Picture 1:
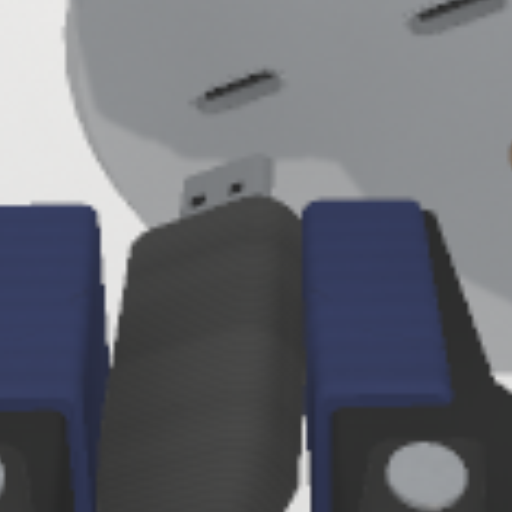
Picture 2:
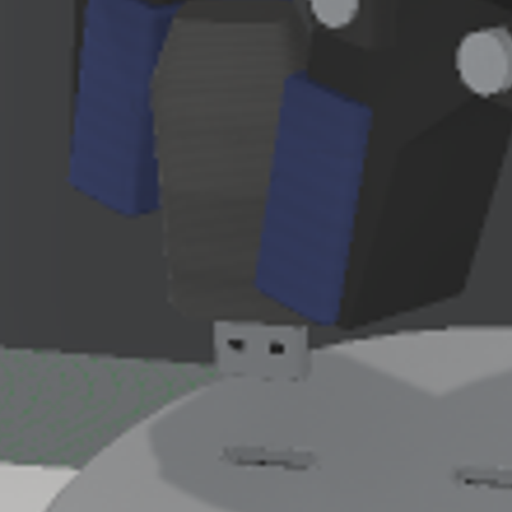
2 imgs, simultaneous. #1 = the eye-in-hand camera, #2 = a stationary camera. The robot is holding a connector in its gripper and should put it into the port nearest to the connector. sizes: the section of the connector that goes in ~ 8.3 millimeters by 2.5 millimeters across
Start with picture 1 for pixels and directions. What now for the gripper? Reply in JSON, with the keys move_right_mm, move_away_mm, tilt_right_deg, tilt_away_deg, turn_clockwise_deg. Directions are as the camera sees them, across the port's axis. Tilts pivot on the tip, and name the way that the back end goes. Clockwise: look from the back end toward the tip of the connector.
{"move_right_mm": 0.0, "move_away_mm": 0.0, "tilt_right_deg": 0, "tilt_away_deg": 0, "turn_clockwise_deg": 0}
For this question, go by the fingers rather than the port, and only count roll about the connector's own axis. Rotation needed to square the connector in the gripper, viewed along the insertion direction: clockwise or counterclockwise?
Clockwise
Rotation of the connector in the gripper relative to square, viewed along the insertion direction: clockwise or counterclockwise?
Counterclockwise
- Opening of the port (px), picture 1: (238, 92)
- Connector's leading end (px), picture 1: (228, 172)
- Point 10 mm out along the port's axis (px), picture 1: (228, 182)
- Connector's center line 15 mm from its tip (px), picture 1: (211, 325)
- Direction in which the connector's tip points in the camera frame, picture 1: [0.11, -0.62, 0.77]
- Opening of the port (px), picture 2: (270, 457)
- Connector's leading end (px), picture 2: (263, 372)
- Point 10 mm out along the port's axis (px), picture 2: (262, 361)
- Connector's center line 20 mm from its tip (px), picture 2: (247, 167)
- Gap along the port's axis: 8.9 mm
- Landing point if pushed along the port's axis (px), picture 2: (270, 457)
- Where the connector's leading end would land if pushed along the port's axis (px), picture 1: (238, 92)
